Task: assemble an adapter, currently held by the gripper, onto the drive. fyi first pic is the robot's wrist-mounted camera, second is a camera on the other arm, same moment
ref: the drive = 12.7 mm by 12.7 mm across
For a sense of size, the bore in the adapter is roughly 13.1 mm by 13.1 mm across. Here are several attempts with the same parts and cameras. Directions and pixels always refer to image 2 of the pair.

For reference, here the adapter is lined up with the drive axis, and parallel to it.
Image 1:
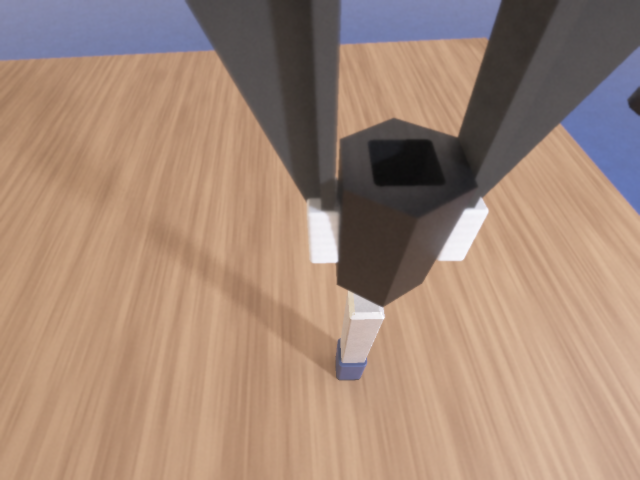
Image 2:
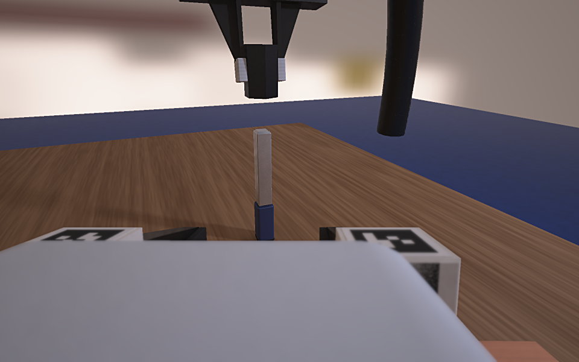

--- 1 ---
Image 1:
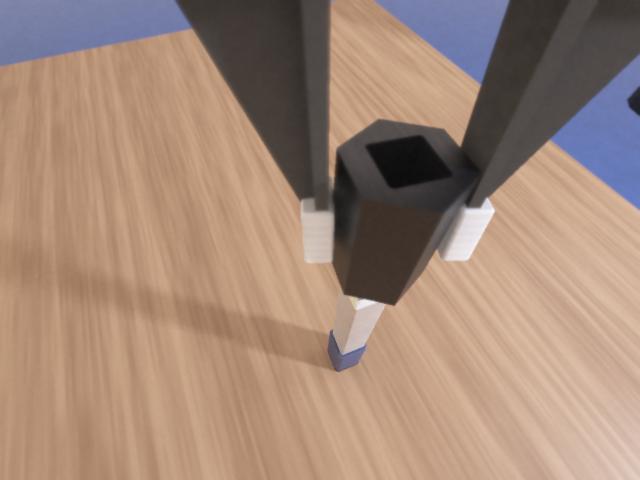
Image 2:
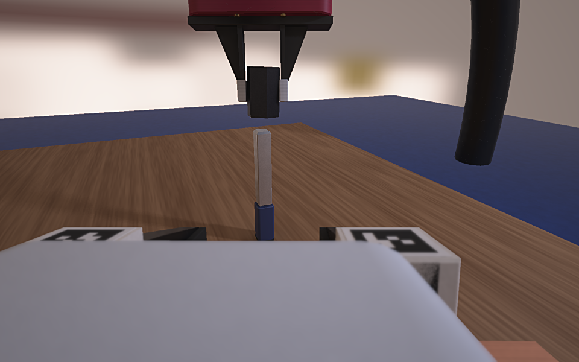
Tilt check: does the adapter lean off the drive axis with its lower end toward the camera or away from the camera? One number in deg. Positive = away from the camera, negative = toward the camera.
-3

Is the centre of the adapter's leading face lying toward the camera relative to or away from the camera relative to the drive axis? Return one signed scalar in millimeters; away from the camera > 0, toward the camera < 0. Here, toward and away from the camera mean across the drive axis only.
1.3

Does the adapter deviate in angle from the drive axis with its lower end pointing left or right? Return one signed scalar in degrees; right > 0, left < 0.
-1

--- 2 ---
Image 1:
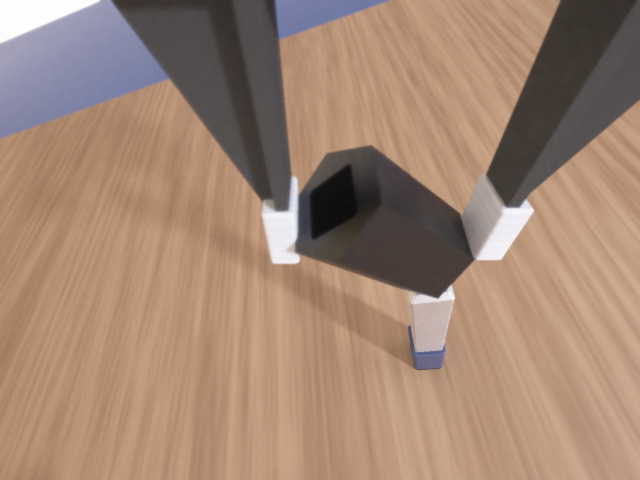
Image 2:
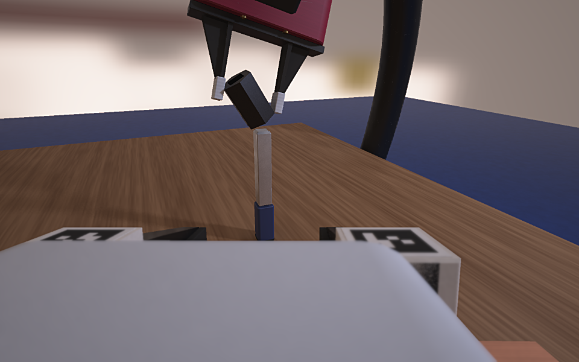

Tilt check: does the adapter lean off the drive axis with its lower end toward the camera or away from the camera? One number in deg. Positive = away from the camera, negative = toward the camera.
14

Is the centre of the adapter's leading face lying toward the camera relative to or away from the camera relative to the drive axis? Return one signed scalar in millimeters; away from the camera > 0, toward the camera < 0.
4.9

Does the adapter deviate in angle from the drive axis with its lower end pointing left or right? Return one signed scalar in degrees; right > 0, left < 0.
29
